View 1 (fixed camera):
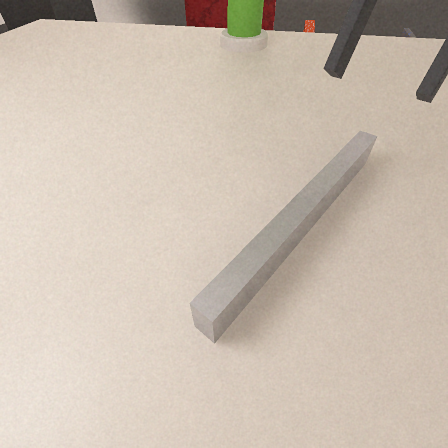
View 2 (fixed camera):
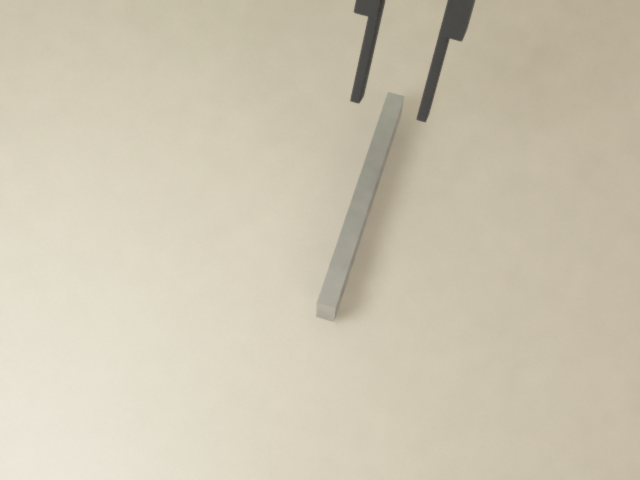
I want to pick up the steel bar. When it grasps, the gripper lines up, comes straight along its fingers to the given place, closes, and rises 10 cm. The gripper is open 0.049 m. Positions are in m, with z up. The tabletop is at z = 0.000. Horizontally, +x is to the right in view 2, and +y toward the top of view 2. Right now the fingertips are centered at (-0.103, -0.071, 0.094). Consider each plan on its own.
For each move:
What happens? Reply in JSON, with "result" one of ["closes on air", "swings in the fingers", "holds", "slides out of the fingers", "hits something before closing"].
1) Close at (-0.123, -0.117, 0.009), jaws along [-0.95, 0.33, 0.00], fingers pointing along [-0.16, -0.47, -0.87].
{"result": "holds"}
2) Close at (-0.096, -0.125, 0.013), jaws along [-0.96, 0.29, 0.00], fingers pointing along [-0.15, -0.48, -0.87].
{"result": "hits something before closing"}
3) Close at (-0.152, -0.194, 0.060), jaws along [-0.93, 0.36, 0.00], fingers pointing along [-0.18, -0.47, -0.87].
{"result": "closes on air"}
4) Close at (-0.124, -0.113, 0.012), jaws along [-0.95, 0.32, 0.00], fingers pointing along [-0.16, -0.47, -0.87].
{"result": "holds"}
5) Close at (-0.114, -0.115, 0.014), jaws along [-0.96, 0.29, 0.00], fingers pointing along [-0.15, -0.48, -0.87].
{"result": "holds"}
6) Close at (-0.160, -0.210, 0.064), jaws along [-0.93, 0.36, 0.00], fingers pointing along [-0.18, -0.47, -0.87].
{"result": "closes on air"}
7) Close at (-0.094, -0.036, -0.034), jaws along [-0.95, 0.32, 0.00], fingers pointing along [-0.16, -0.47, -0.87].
{"result": "hits something before closing"}
